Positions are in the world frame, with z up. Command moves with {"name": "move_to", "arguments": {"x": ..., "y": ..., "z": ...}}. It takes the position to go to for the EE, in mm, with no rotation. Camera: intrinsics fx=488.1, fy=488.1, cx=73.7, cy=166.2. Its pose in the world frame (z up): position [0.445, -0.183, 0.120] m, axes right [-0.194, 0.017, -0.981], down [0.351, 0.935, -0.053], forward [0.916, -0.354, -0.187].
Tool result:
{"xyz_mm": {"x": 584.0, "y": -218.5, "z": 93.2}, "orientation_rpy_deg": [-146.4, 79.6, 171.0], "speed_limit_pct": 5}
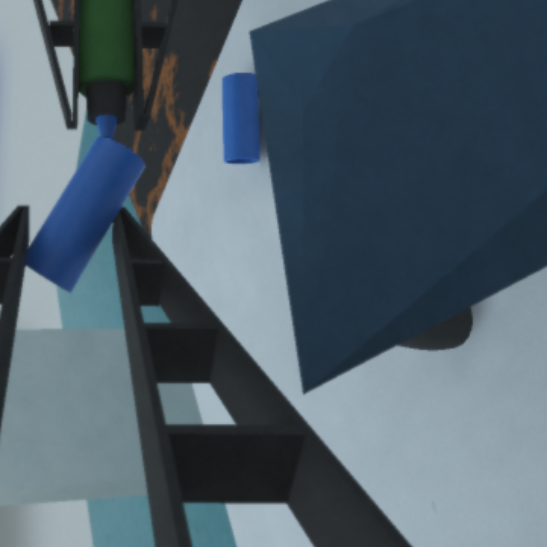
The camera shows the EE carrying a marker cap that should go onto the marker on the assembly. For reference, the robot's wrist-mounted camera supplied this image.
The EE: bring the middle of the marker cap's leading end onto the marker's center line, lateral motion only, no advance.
{"name": "move_to", "arguments": {"x": 585.3, "y": -218.6, "z": 97.1}}

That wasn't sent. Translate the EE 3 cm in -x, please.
{"name": "move_to", "arguments": {"x": 554.0, "y": -218.5, "z": 93.2}}
